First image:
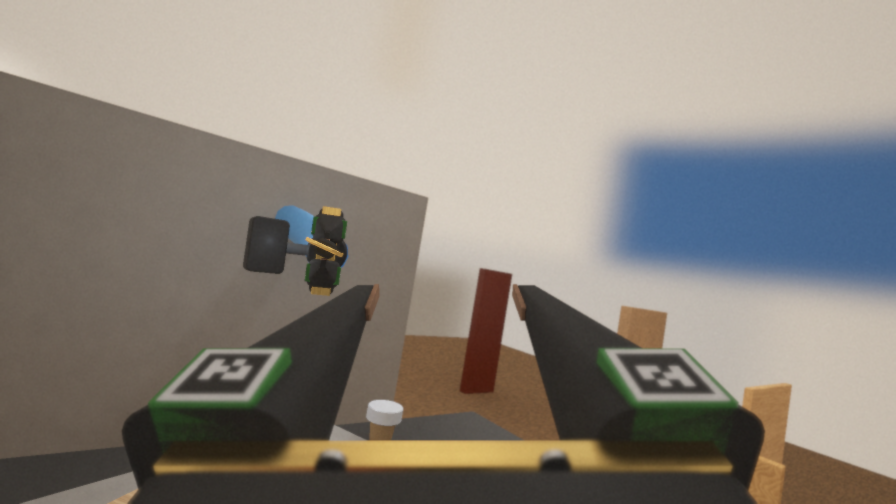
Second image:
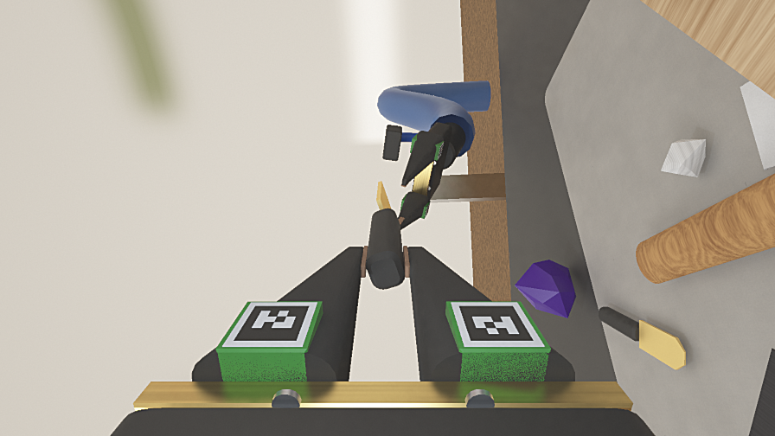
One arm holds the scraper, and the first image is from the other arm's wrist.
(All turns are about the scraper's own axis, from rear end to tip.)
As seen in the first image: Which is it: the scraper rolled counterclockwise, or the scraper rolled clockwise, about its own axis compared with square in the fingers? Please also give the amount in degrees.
18° clockwise
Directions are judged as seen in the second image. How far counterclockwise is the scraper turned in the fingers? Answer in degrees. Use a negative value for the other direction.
18
